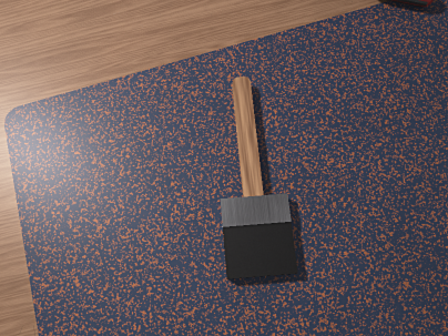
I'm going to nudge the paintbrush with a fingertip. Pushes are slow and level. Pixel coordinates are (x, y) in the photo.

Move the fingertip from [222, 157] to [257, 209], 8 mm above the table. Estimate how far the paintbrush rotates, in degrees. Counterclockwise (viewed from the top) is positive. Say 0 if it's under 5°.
0

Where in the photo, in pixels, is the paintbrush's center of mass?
[253, 197]

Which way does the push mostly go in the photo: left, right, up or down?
down
